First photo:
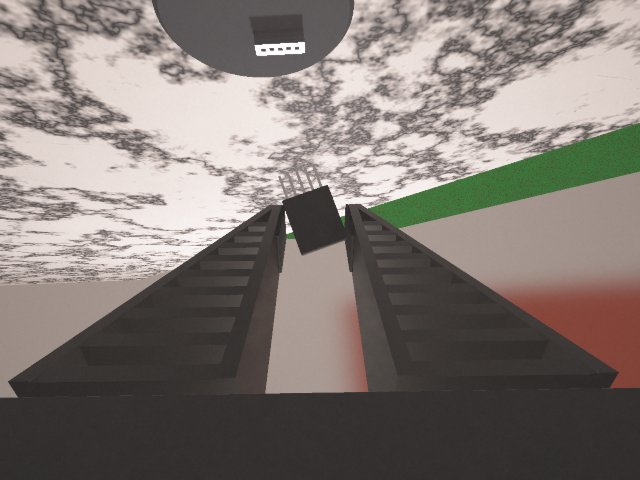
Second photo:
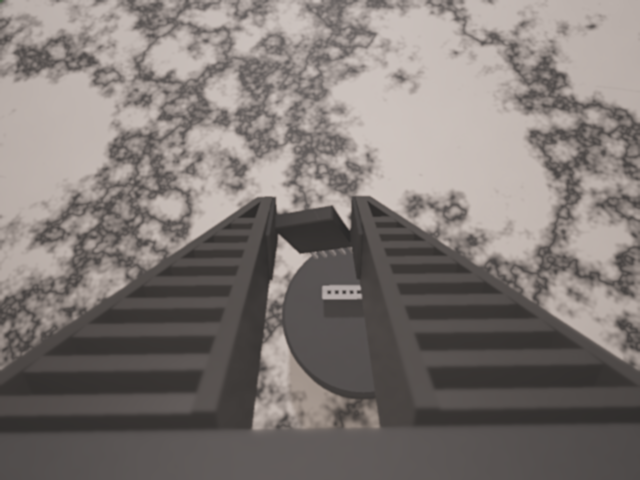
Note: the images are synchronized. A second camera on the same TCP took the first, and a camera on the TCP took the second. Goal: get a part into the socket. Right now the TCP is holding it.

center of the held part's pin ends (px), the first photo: (296, 170)
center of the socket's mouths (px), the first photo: (280, 49)
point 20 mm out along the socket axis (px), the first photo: (284, 110)
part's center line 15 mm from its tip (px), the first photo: (314, 218)
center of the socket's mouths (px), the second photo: (344, 292)
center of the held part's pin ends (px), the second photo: (334, 254)
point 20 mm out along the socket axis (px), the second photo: (343, 273)
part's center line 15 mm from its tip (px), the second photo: (315, 232)
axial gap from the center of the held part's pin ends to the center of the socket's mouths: 39.1 mm
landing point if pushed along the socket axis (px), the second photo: (338, 295)
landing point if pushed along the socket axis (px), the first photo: (286, 46)
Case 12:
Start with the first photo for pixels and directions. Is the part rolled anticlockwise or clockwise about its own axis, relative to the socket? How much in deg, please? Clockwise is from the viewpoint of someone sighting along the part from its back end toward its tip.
1.1° anticlockwise
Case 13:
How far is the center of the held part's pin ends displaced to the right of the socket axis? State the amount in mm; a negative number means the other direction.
1.9
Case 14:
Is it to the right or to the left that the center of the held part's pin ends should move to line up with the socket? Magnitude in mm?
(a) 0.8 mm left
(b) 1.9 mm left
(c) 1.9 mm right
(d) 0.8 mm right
b
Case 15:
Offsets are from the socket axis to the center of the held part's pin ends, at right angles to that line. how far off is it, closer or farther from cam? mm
closer, 1.1 mm
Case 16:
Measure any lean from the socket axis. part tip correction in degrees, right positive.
15.4
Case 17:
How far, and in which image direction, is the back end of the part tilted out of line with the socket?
15.4° to the right
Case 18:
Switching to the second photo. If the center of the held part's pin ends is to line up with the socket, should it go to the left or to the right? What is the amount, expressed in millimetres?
2.0 mm right
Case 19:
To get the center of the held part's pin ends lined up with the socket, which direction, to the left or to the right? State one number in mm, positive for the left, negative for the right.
-2.0
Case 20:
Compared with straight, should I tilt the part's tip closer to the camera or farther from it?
Farther from the camera.
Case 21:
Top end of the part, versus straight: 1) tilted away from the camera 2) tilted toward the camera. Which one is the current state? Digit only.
1
